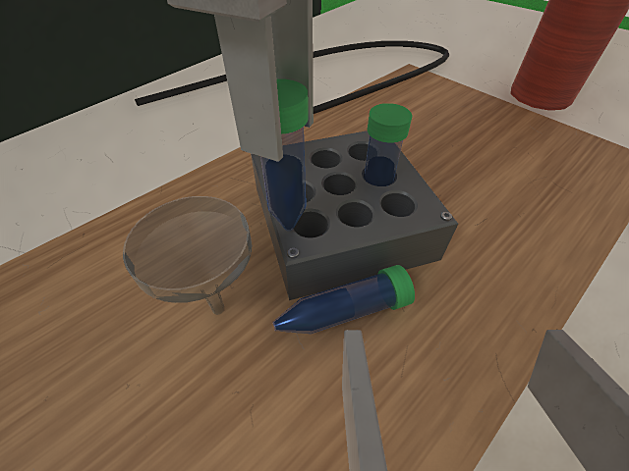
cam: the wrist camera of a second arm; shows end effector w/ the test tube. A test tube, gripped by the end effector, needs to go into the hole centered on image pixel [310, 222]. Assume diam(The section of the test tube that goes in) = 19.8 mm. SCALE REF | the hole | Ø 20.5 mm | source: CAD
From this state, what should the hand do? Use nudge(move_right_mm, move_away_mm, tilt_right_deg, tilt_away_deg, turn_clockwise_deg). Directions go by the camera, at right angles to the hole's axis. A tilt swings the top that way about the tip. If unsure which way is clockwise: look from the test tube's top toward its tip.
nudge(12.1, 5.1, 0, 0, 0)
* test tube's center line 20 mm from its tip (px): (286, 201)
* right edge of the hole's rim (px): (328, 222)
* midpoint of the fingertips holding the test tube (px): (278, 137)
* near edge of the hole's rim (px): (311, 236)
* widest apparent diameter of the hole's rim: 36 px
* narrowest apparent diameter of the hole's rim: 26 px
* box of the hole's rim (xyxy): [292, 210, 328, 236]
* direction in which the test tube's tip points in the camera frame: [0.00, 0.65, 0.76]
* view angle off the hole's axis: 43 degrees
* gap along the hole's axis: 0.22 cm
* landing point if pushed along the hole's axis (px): (289, 230)
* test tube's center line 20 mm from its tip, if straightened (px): (287, 201)
